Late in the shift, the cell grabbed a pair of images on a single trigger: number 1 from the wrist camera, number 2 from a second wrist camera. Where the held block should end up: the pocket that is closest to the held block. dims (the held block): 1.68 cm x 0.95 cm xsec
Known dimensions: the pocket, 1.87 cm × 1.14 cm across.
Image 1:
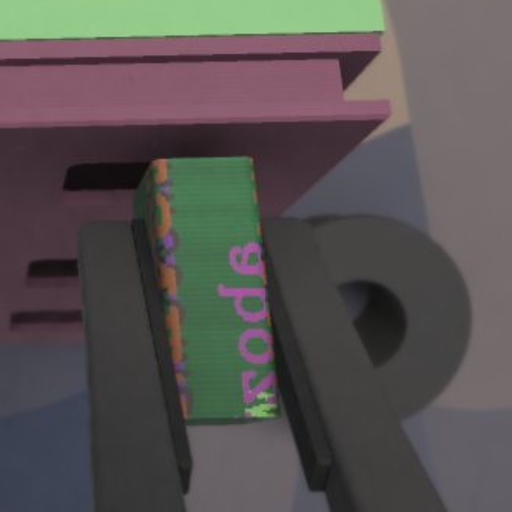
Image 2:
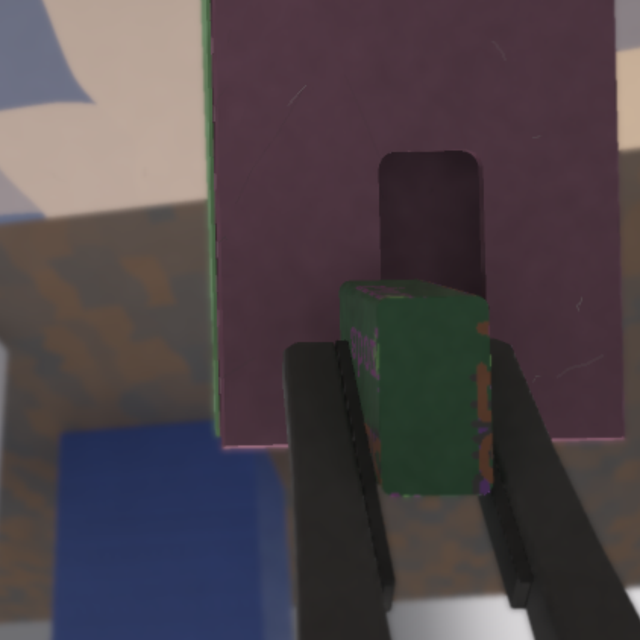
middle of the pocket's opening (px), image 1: [113, 185]
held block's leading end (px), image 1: [188, 180]
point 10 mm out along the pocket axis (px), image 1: [119, 274]
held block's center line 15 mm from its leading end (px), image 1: [202, 333]
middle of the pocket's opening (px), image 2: [432, 236]
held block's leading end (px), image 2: [385, 359]
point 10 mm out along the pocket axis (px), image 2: [455, 239]
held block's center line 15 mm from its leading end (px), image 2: [415, 381]
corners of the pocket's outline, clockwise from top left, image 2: [378, 151], [482, 149], [486, 321], [382, 324]
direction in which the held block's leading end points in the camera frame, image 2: [0.01, 0.01, 1.00]
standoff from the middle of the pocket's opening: 3 mm
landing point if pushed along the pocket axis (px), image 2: [380, 355]
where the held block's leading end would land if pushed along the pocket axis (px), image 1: [185, 151]

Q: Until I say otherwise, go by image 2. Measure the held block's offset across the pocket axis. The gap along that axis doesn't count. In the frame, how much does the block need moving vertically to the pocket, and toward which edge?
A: 13 mm, toward the top edge

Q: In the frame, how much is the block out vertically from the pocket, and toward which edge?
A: 13 mm, toward the bottom edge

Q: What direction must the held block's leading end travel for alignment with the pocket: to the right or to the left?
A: right

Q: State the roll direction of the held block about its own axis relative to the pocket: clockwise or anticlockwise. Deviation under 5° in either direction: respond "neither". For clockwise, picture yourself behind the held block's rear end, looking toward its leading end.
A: neither

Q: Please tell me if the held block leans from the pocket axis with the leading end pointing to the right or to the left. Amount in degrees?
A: 0°

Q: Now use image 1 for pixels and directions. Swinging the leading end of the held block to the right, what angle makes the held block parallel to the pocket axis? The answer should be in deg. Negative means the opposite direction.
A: 0
